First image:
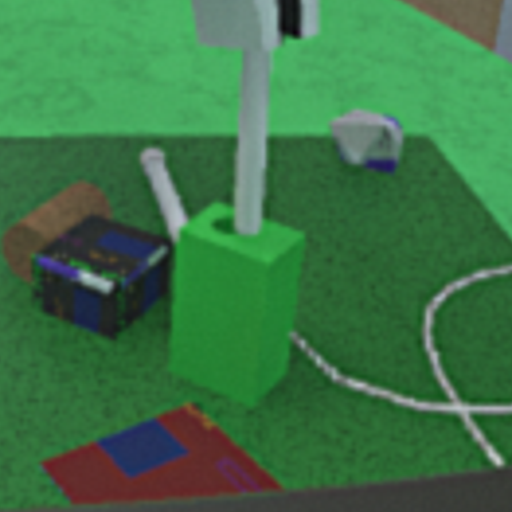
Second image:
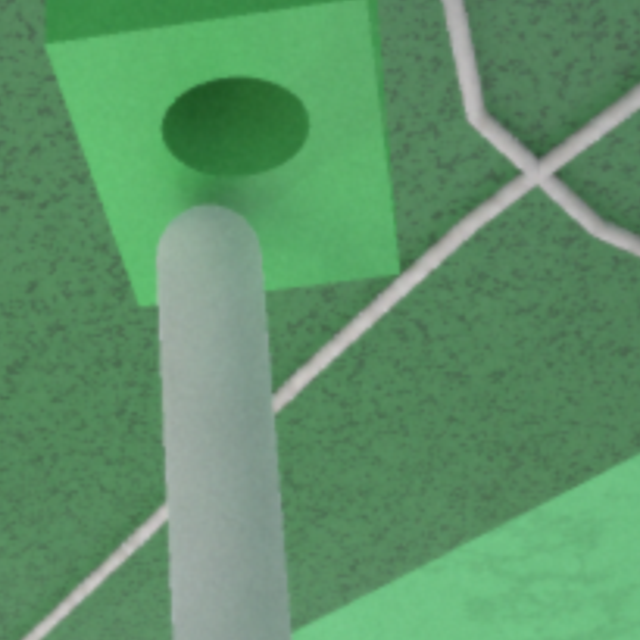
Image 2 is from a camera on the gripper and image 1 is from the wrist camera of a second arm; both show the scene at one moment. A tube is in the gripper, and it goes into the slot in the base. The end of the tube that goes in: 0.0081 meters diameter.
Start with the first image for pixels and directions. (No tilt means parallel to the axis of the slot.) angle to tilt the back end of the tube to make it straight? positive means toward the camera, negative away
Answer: +3°
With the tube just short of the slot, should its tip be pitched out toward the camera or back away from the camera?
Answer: Back away from the camera
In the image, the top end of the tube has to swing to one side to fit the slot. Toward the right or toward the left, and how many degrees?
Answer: Toward the right, 2°
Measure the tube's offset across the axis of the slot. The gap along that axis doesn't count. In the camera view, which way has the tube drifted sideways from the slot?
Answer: To the right
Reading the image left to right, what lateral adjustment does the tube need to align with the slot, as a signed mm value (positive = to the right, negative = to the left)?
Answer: -5 mm
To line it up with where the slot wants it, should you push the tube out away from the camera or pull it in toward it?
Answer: Push out
